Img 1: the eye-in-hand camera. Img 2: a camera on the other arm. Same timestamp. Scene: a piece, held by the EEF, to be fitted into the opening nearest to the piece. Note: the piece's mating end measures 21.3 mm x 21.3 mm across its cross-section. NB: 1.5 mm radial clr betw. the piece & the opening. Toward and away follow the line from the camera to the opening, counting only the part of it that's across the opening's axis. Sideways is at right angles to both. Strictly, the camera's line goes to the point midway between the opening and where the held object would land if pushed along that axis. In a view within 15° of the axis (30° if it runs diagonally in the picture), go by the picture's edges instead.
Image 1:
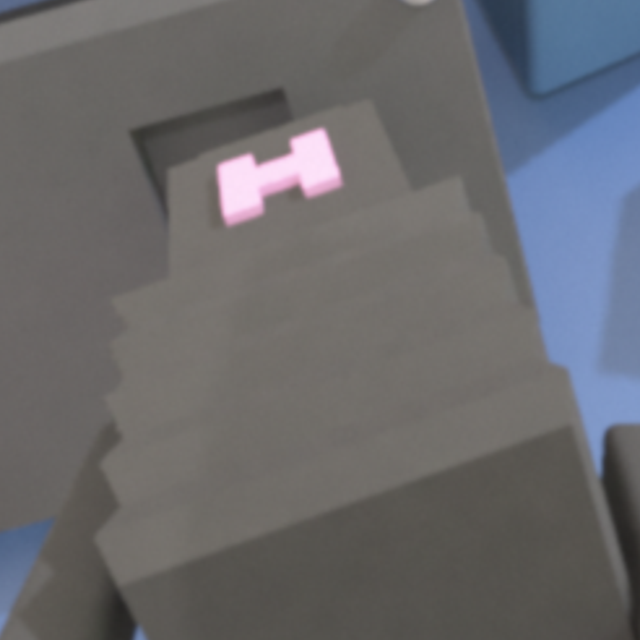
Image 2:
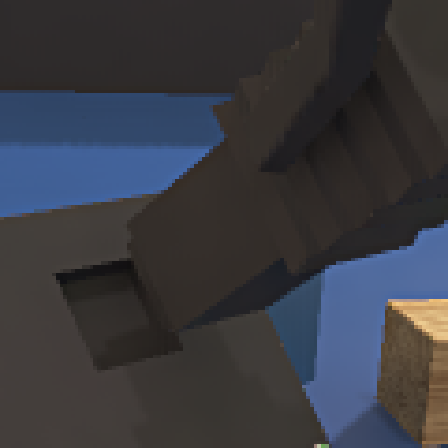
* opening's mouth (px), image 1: (229, 179)
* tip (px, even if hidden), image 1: (293, 191)
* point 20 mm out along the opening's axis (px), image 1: (224, 238)
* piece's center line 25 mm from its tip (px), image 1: (314, 276)
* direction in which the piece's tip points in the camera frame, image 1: [-0.16, -0.38, 0.91]
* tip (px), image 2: (178, 281)
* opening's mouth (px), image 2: (120, 312)
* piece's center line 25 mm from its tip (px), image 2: (248, 229)
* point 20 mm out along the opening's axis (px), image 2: (163, 270)
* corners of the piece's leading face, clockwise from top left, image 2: (126, 248), (191, 235), (228, 314), (164, 331)
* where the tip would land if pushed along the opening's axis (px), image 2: (155, 303)
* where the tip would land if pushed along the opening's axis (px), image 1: (292, 162)

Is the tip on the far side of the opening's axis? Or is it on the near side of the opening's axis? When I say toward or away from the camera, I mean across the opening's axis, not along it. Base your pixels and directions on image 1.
near side

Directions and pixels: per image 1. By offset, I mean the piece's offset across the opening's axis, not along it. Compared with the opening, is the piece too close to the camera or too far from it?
Too close

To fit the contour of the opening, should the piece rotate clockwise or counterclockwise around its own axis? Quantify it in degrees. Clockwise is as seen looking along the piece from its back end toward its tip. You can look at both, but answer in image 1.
2 deg clockwise

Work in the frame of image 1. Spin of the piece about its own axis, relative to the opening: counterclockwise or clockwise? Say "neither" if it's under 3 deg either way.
neither

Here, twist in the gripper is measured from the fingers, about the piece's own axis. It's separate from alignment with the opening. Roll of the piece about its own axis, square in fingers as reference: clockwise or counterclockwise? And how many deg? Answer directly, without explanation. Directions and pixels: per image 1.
17 deg counterclockwise

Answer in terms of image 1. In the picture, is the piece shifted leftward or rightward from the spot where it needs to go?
It's shifted rightward.

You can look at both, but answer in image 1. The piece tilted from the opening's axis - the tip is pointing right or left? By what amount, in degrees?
5 deg left

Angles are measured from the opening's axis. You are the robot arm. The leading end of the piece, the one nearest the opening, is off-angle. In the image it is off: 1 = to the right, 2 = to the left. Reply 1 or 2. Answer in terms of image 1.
2

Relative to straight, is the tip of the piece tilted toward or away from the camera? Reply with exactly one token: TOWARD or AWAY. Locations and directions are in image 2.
TOWARD

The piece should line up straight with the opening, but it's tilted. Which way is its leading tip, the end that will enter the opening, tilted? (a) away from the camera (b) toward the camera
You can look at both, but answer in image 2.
b
